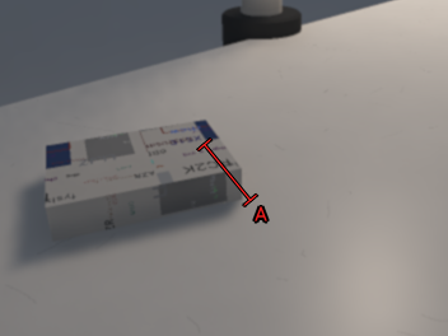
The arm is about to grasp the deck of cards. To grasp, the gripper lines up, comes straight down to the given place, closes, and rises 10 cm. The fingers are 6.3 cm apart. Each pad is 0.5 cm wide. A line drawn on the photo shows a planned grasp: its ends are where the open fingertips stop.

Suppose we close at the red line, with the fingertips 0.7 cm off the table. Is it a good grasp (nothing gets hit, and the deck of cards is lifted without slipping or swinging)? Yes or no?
No
